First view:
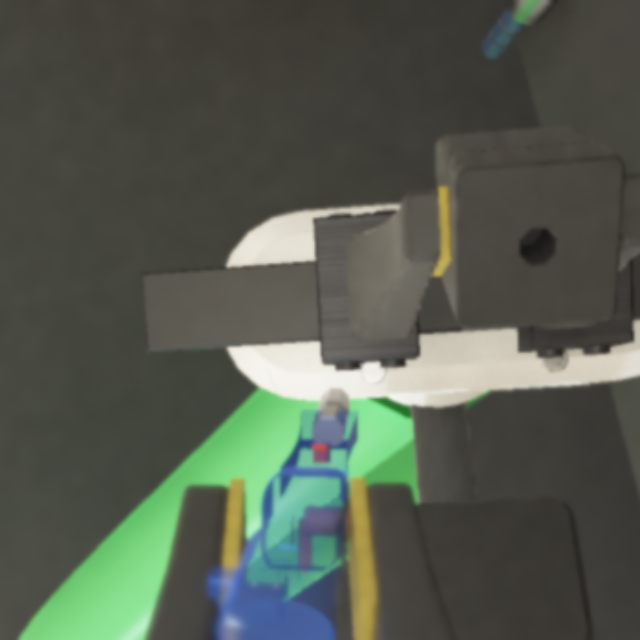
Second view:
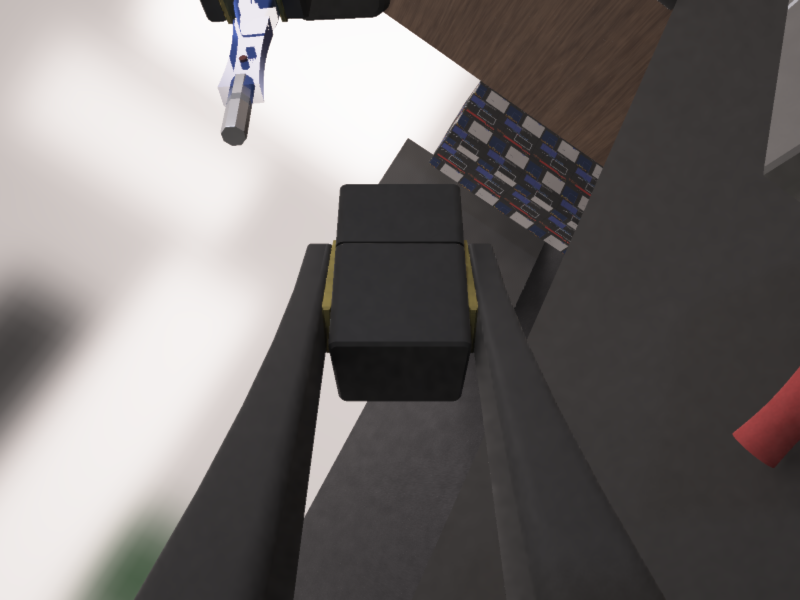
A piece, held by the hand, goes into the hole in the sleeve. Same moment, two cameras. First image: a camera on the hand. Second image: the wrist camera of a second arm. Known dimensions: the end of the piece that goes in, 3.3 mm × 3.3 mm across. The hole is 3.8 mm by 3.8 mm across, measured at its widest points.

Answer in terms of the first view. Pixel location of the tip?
(336, 401)
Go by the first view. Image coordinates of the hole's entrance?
(538, 246)
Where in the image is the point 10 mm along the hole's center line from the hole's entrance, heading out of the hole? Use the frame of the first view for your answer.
(554, 268)
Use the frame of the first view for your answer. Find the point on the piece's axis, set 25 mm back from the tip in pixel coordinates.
(318, 468)
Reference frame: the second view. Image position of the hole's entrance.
(400, 221)
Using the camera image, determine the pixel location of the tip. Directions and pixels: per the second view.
(233, 136)
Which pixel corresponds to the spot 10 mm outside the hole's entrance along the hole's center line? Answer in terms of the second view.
(400, 174)
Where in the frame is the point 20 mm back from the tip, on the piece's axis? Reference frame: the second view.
(247, 58)
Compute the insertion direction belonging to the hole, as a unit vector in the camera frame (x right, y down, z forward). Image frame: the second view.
[0.00, 0.84, -0.54]
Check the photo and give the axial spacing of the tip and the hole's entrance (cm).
0.22 cm
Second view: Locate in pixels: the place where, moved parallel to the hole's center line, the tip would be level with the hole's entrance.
(231, 147)
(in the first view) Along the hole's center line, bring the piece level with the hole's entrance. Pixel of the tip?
(336, 395)
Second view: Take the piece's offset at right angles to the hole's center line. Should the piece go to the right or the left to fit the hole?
It should go to the right.
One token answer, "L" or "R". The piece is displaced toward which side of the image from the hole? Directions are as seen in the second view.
L
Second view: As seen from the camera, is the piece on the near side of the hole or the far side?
near
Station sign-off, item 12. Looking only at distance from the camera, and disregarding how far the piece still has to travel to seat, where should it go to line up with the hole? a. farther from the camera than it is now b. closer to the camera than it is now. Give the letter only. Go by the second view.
a
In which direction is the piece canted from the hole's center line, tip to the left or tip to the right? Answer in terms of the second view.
right
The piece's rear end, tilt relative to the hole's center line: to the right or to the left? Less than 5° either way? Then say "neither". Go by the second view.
neither
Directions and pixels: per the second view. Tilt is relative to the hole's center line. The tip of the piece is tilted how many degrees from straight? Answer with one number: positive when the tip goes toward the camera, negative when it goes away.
+6°
